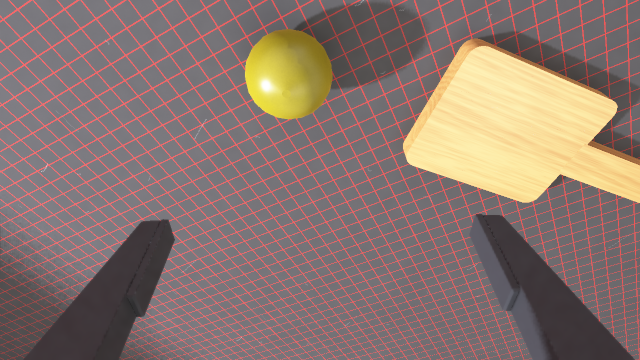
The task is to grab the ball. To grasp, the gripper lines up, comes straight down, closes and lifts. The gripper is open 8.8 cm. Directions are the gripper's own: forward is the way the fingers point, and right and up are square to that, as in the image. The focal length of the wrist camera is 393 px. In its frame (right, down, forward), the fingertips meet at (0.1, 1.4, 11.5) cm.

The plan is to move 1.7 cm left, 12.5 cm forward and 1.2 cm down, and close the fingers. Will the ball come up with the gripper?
Yes
